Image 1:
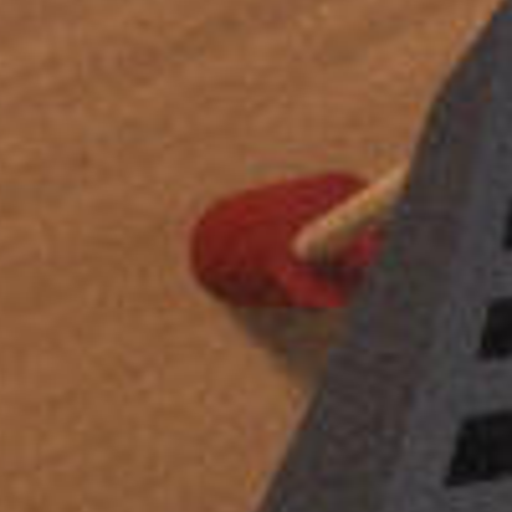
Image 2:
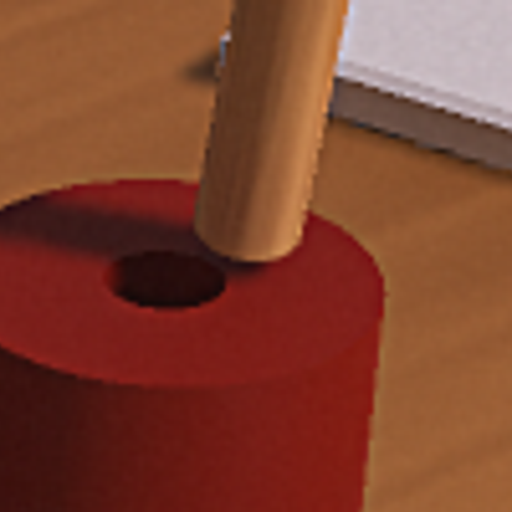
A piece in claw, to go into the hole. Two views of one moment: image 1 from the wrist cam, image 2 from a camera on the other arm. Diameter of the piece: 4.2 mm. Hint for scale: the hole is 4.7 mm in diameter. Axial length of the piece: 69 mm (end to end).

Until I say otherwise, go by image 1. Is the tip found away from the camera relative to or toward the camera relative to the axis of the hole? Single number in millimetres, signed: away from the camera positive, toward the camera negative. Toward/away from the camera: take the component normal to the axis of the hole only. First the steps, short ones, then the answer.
Image 1: tip at (311, 245), hole at (332, 240)
Image 2: tip at (247, 225), hole at (164, 280)
Let g be the gap along the axis, d the offset away from image 1's camera, and s the offset downward in image 1
s ≈ 0.4 mm
In image 1 it looks -2.5 mm out along the axis: 0.42 g + 0.91 d = -2.5
In image 2 it looks 2.2 mm out along the axis: 0.89 g - 0.18 d + 0.41 s = 2.2
Solving: g = 1.6 mm, d = -3.5 mm
So: -3.5
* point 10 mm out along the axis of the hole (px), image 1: (371, 235)
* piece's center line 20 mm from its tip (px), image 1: (387, 198)
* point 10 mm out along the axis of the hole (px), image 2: (184, 28)
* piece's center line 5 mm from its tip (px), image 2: (269, 115)
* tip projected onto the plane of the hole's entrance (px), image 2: (243, 263)
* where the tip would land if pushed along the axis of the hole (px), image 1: (306, 246)
